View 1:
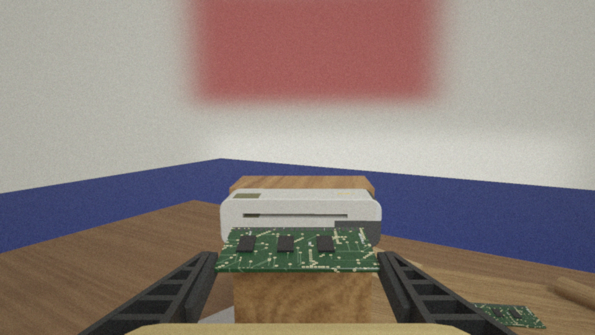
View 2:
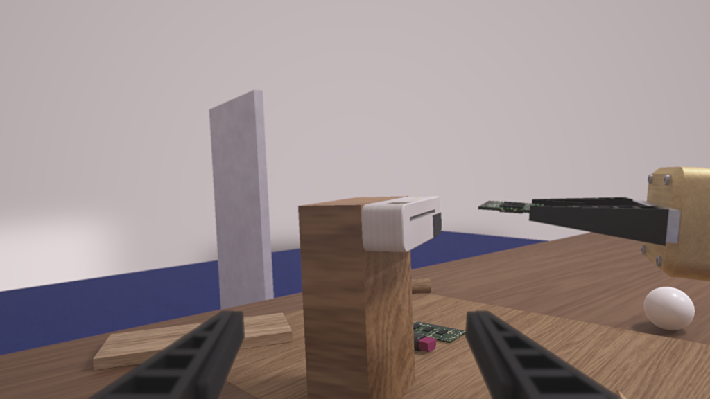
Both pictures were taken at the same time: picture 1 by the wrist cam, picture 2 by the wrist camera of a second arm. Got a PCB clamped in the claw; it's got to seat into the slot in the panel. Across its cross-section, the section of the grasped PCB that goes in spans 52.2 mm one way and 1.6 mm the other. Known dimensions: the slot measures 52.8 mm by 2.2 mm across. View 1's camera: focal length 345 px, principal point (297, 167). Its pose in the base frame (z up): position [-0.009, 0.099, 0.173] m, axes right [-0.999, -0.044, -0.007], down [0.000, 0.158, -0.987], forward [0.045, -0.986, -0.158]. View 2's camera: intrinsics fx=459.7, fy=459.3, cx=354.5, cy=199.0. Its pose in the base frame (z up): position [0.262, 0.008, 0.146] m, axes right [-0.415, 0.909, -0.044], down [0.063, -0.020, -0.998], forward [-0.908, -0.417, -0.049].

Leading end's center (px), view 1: (297, 228)
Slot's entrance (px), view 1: (294, 215)
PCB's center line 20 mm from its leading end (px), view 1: (297, 252)
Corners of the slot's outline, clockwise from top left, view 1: (242, 213), (347, 214), (347, 218), (242, 217)
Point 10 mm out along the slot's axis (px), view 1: (293, 222)
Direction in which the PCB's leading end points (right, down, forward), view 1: [0.00, -0.25, 0.97]
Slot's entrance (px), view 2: (423, 214)
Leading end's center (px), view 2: (483, 204)
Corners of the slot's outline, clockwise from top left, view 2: (409, 217), (434, 209), (435, 212), (409, 221)
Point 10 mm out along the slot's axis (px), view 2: (440, 214)
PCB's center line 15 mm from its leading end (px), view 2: (511, 206)
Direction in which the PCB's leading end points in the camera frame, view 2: [-0.93, -0.07, 0.37]
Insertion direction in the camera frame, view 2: [-0.91, 0.02, 0.42]
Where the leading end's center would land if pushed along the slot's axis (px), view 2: (424, 205)
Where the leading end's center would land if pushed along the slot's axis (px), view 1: (300, 205)
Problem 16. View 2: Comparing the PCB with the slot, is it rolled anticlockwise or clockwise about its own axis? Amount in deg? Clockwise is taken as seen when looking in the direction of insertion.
Clockwise, 1°
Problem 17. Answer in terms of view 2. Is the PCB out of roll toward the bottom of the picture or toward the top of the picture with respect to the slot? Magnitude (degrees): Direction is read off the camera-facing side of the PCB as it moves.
Up, 1°
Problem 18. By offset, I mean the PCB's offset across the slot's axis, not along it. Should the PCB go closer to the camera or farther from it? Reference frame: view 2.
Closer
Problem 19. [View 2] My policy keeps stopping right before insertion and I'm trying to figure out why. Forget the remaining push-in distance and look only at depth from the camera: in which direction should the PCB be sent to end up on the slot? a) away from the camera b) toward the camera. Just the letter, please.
b
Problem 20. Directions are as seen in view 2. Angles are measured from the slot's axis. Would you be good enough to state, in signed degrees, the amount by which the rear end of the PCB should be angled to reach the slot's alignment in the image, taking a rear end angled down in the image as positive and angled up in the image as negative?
-5°
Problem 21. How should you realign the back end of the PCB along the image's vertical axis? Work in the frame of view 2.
Tilt it up
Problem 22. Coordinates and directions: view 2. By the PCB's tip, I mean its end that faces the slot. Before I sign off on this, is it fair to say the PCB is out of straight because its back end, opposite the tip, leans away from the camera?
Yes
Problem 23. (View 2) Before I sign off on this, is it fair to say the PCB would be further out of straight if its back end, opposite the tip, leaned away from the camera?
Yes
